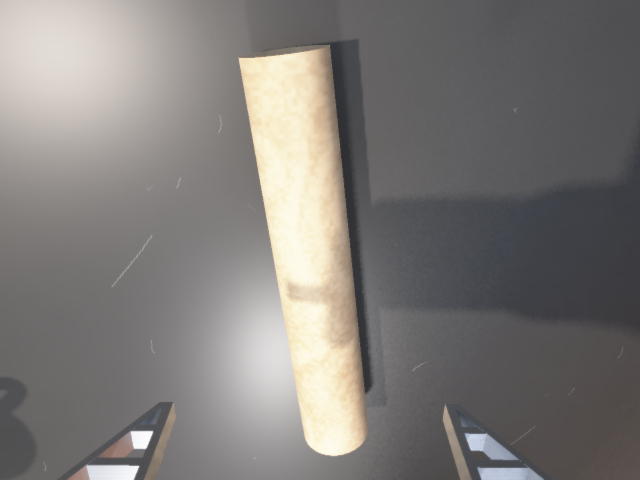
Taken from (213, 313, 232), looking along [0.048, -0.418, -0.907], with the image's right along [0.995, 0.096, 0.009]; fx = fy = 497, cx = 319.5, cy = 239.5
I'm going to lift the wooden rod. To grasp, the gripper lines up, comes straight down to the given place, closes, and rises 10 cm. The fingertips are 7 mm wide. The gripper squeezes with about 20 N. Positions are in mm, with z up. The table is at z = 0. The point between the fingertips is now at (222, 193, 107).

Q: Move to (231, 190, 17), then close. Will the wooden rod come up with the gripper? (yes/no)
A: yes

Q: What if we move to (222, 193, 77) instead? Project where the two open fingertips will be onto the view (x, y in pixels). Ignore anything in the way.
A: (194, 353) and (425, 355)

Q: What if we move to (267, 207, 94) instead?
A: (313, 361) and (568, 363)

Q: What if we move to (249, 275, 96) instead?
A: (270, 168) and (583, 173)

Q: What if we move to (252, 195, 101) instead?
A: (266, 400) and (525, 402)

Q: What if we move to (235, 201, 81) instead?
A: (225, 343) and (464, 345)
